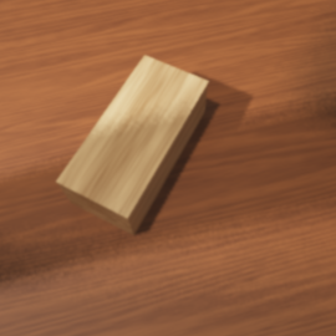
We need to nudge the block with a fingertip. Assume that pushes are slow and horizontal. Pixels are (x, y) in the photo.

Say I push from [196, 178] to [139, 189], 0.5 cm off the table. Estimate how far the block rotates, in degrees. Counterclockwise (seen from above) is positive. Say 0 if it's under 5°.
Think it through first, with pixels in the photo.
In the photo, it goes mostly left.
The center of mass is at [139, 142]. Projected to the push's height, it's at [140, 150].
The push's line passes below the center of mass.
Pushing left, below the center of mass, turns it clockwise.
Answer: -20
